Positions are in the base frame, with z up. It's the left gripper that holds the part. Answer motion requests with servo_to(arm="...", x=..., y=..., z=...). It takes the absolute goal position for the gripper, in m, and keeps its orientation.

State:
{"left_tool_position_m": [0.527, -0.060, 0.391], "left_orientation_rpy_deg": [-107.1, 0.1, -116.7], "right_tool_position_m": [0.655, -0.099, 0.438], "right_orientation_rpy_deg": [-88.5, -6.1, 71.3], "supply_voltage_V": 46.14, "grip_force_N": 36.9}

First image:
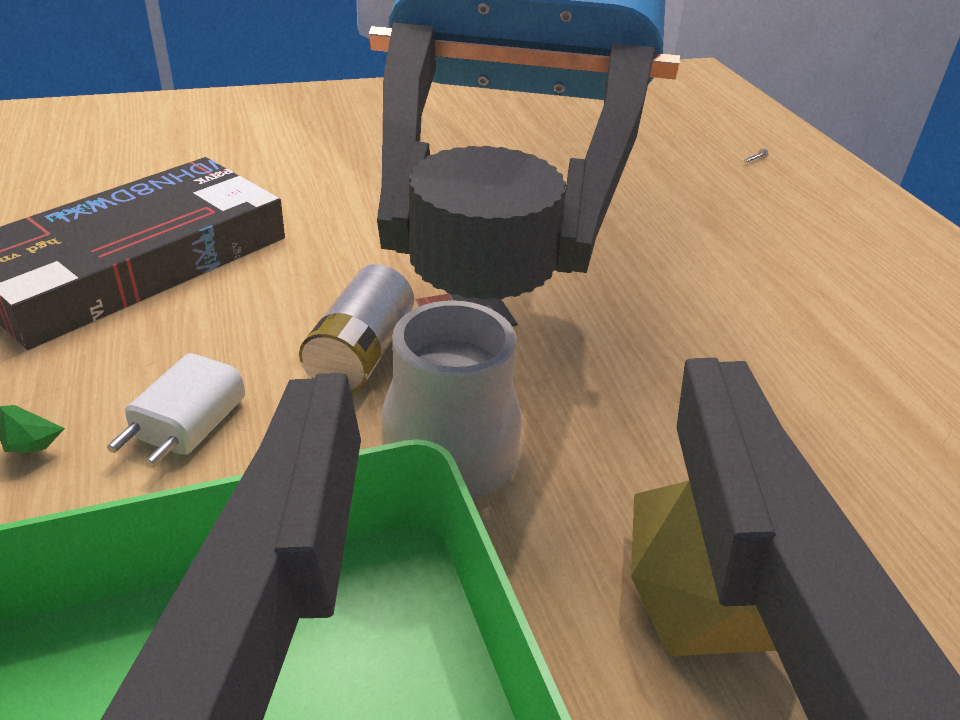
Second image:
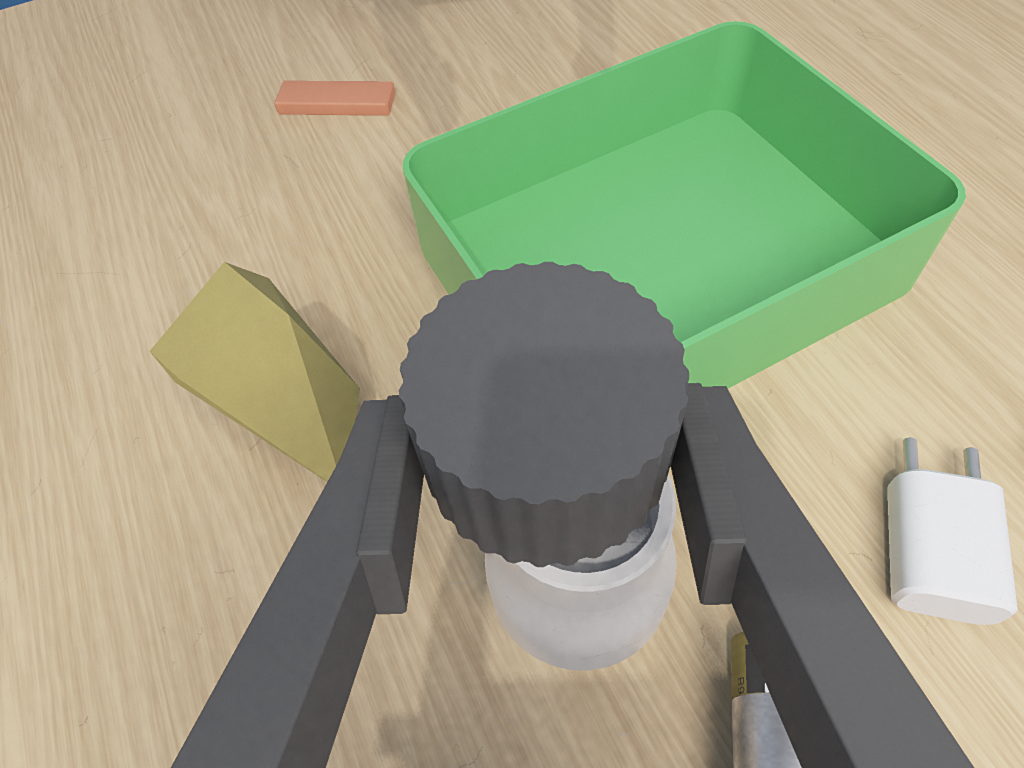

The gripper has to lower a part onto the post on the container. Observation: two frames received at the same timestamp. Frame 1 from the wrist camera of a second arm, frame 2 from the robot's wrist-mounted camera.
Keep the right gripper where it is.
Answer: servo_to(arm="right", x=0.655, y=-0.099, z=0.438)
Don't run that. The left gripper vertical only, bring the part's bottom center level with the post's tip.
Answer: servo_to(arm="left", x=0.527, y=-0.060, z=0.357)
